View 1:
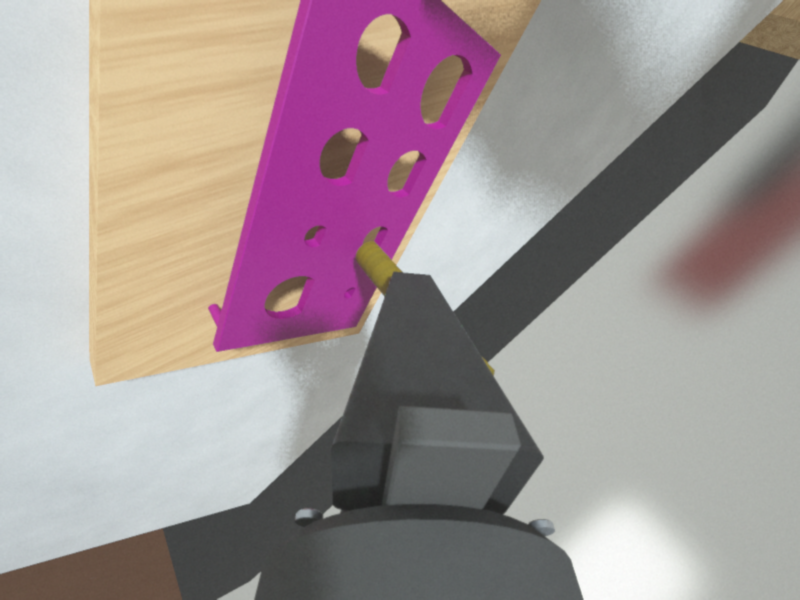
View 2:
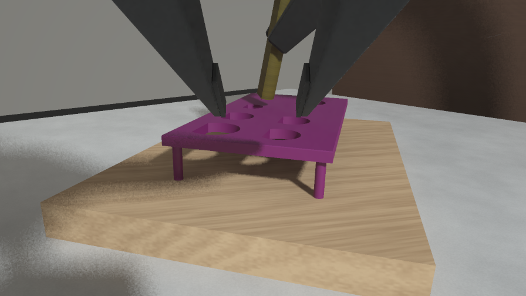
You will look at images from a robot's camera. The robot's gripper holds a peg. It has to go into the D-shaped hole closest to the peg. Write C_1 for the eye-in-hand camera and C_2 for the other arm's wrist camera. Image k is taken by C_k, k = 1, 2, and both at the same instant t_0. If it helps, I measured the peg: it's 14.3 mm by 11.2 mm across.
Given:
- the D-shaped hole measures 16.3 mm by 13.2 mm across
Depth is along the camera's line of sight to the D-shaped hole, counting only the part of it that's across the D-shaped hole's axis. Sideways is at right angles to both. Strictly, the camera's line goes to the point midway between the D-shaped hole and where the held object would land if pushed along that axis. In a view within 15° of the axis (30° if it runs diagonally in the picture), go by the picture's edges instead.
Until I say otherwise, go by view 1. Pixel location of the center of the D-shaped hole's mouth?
(376,239)

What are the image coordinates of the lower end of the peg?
(369,254)

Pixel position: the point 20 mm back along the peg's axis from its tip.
(387,276)

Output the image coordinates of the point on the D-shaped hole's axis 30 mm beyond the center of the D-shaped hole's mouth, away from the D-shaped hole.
(411,276)

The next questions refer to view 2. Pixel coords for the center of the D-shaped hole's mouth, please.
(251,106)

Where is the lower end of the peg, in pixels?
(264,96)

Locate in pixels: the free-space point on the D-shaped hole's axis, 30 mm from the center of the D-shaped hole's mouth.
(252,63)

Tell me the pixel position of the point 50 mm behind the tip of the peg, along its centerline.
(278,24)

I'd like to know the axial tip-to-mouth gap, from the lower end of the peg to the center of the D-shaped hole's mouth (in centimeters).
0.73 cm

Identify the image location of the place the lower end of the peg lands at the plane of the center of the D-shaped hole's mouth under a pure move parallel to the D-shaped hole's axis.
(264,106)

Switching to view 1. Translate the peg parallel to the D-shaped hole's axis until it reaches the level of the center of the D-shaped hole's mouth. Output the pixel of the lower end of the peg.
(361,245)

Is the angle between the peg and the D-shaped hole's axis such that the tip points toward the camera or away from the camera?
away

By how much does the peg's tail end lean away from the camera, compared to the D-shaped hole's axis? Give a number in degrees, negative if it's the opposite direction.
-13

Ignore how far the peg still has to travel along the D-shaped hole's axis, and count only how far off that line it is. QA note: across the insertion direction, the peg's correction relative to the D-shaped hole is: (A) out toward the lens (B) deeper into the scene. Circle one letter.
B

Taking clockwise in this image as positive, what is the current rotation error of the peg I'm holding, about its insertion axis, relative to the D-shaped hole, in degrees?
-32°

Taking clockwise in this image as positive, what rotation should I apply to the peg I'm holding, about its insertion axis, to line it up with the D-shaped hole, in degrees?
+32°

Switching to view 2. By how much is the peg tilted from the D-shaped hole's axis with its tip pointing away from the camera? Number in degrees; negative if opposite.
+9

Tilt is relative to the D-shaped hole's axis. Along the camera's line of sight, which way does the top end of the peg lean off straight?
Toward the camera
